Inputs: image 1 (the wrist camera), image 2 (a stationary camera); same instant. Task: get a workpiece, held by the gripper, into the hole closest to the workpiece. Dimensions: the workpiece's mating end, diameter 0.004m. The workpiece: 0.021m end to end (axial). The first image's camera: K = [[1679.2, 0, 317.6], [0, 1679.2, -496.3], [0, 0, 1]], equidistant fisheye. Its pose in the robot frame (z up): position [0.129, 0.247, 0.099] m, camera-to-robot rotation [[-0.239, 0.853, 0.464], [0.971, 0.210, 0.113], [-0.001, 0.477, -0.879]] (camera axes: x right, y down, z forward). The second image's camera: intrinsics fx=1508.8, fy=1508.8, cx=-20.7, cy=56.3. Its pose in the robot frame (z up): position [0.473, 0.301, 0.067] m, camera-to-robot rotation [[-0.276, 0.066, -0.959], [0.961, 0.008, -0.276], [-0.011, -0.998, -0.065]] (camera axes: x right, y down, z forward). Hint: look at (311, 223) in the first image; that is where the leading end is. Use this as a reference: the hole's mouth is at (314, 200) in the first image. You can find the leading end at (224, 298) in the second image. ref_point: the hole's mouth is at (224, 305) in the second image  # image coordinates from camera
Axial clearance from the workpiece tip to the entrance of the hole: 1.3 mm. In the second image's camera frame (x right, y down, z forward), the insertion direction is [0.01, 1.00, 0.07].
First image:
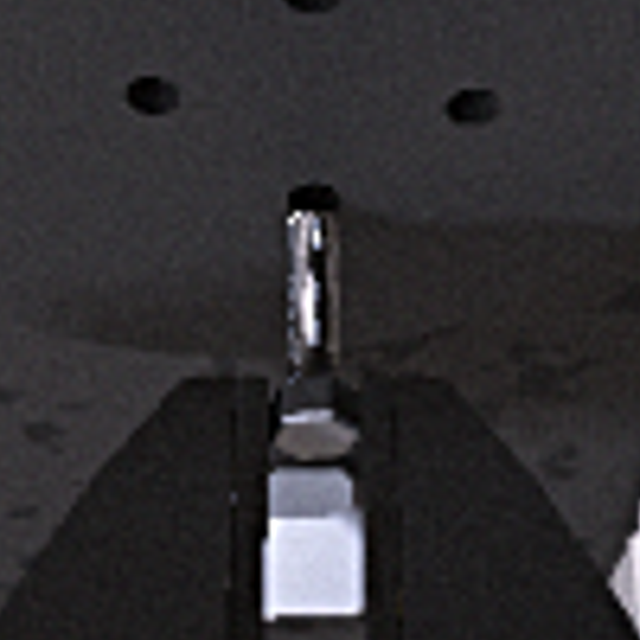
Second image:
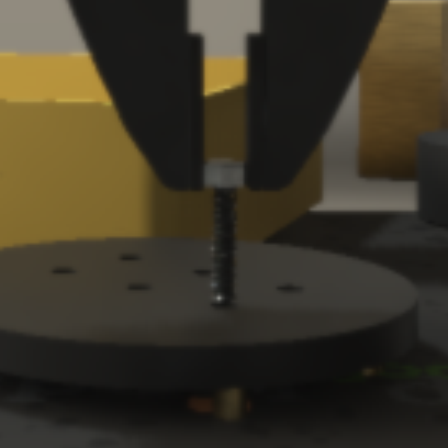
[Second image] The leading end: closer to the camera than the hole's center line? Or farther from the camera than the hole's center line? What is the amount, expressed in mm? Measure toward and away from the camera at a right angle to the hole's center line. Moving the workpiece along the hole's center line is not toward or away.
1.5 mm closer
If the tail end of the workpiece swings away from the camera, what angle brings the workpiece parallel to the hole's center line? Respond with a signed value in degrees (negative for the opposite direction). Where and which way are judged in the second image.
-3
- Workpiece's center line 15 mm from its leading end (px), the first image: (314, 370)
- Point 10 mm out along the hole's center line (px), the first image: (314, 298)
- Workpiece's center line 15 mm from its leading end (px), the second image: (225, 203)
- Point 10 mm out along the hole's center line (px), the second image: (224, 242)
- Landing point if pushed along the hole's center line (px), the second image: (224, 307)
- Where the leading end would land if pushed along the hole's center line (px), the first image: (312, 211)
